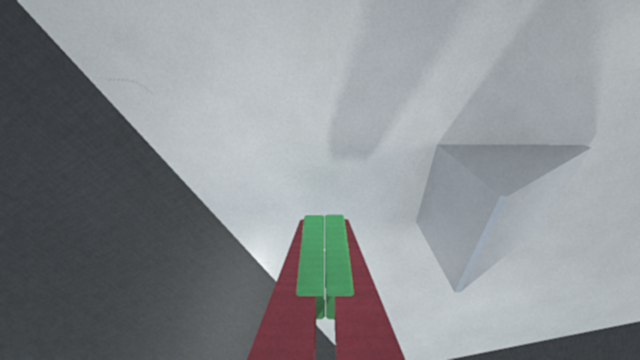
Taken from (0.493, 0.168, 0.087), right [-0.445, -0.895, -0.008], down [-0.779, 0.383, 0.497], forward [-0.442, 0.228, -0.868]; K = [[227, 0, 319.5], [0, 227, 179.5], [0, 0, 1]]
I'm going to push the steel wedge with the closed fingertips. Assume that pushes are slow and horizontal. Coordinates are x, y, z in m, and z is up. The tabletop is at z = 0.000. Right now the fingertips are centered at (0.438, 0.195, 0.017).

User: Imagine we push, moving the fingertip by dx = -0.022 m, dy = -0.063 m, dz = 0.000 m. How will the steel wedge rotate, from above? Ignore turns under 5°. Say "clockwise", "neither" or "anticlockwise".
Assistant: neither
